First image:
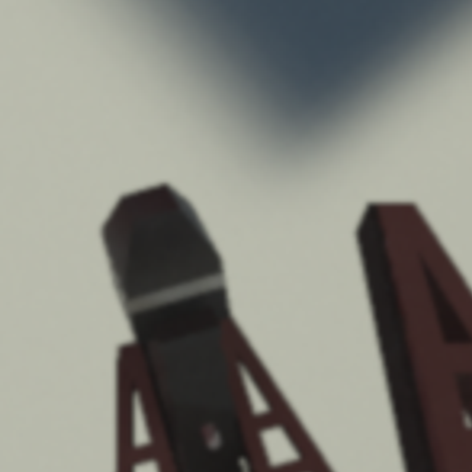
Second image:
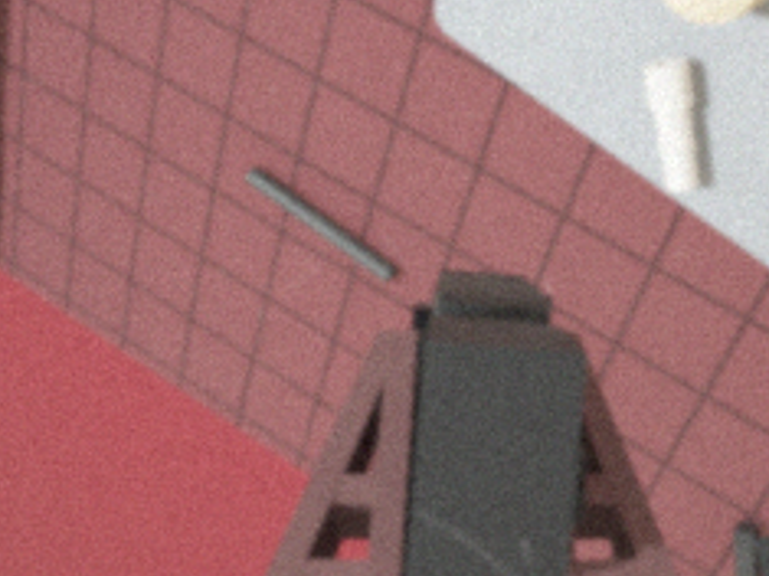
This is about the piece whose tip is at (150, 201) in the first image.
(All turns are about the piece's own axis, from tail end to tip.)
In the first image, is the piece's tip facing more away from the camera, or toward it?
Toward
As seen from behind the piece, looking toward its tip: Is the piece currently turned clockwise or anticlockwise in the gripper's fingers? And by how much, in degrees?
Clockwise, 5°
